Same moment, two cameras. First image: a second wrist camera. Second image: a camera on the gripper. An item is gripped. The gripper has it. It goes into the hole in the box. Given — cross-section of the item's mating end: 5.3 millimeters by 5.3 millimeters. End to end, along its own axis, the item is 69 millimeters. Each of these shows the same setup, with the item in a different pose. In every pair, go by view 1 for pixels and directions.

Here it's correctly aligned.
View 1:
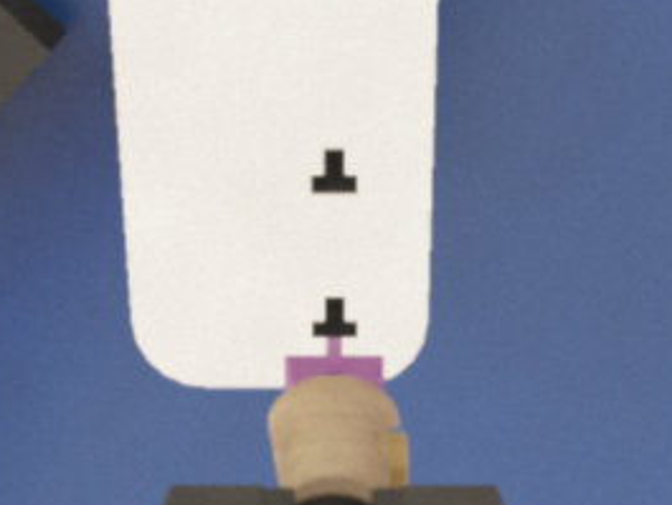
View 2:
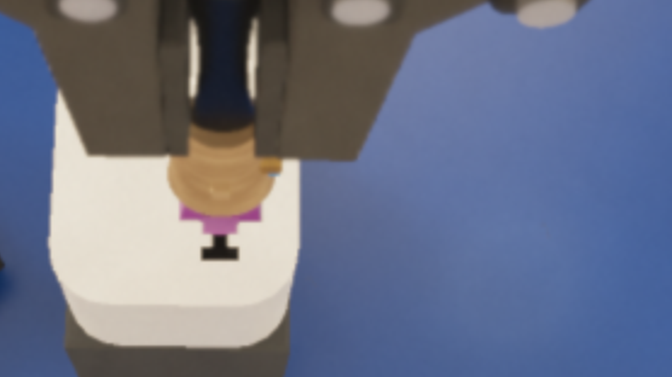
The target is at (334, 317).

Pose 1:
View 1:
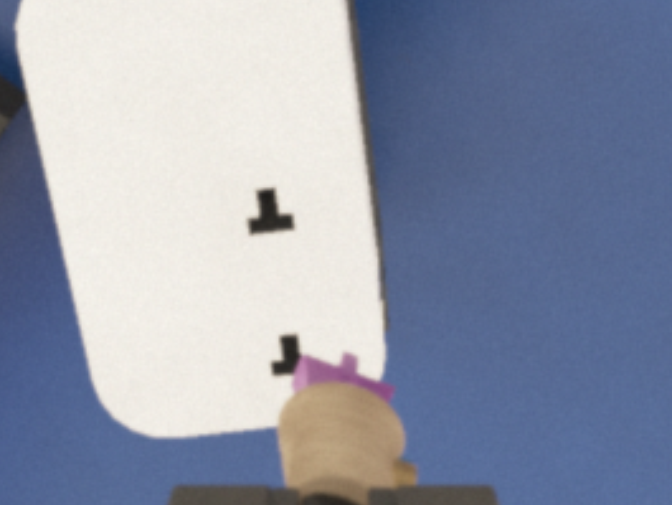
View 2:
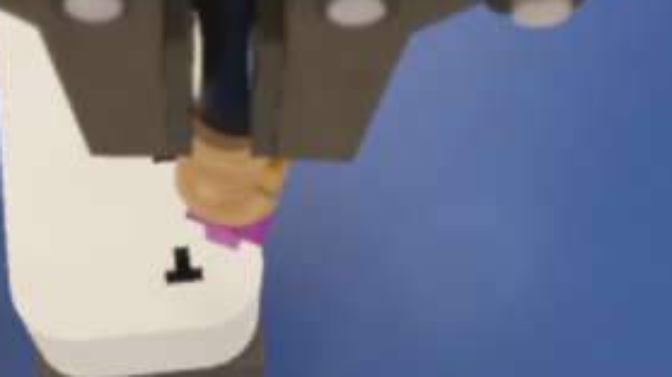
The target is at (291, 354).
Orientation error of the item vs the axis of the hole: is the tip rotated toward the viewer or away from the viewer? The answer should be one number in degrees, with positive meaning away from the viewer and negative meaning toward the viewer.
2
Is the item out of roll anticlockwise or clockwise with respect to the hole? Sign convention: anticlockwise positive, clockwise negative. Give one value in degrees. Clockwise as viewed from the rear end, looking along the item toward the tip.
-29
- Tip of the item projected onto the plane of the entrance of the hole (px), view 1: (343, 339)
